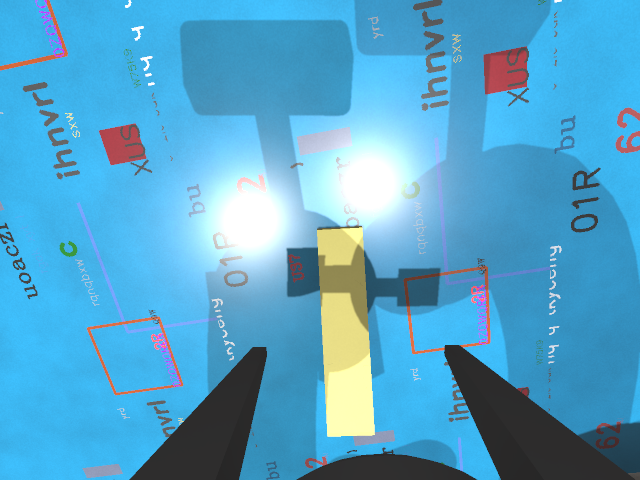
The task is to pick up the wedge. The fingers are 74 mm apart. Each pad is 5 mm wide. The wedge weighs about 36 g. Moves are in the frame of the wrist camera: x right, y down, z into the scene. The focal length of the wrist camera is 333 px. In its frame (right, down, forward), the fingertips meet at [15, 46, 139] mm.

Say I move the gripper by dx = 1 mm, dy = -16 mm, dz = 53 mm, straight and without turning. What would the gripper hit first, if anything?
The table

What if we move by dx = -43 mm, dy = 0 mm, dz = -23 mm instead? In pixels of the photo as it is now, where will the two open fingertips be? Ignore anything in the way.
[135, 372] and [345, 370]
